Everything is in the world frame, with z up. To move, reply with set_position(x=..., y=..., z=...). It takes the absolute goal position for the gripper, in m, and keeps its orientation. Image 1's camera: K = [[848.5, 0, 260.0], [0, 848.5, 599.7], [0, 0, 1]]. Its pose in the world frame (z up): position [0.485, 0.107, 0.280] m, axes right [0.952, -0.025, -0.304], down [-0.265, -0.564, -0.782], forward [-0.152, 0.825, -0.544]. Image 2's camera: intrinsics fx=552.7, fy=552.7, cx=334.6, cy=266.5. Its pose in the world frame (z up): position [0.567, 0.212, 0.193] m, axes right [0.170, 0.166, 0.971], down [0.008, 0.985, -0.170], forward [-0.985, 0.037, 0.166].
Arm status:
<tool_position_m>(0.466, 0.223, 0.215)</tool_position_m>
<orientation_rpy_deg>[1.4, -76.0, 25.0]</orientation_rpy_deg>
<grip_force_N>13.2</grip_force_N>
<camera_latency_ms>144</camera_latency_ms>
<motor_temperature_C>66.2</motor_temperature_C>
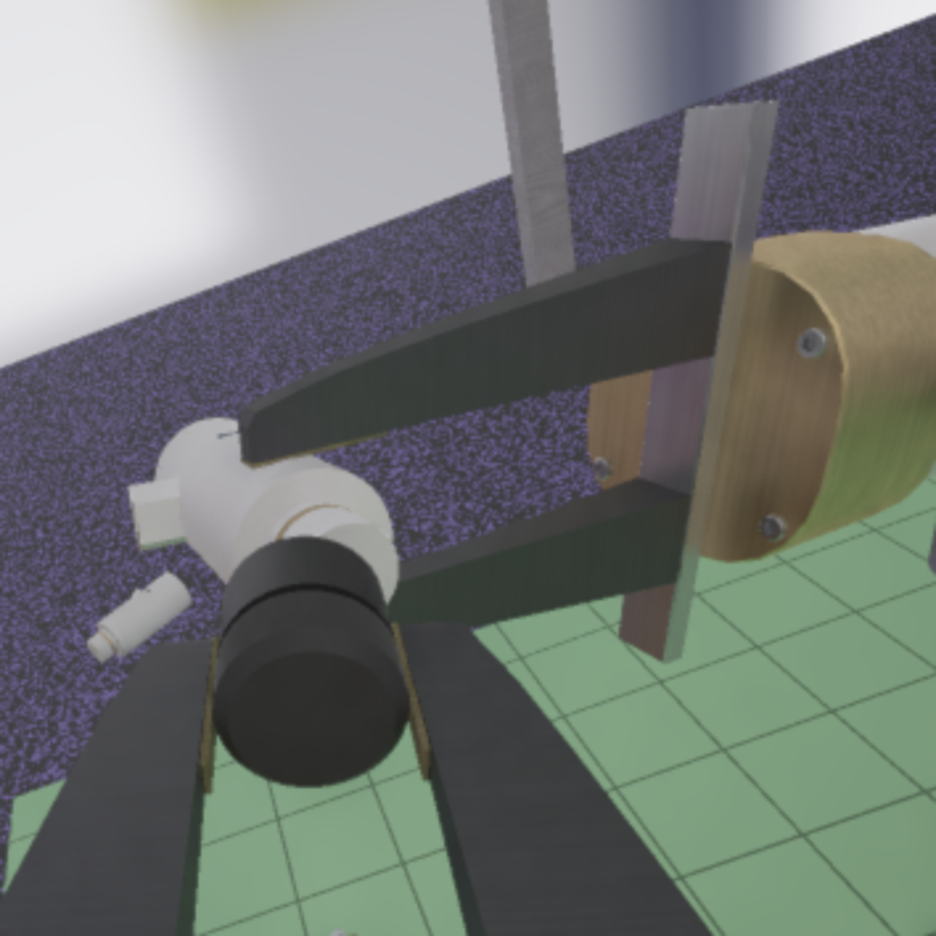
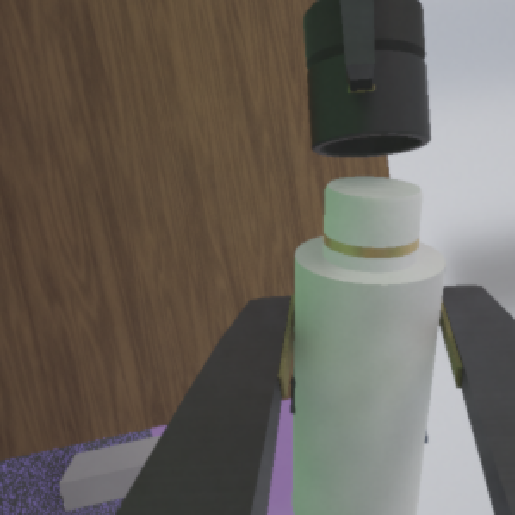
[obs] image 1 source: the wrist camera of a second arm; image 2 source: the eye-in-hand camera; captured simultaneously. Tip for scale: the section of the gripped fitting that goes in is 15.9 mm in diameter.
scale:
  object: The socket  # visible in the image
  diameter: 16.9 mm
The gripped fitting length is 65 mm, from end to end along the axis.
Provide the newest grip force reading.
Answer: 13.2 N
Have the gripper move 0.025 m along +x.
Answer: set_position(x=0.491, y=0.223, z=0.215)
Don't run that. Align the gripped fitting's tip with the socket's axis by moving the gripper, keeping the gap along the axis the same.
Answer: set_position(x=0.460, y=0.223, z=0.216)
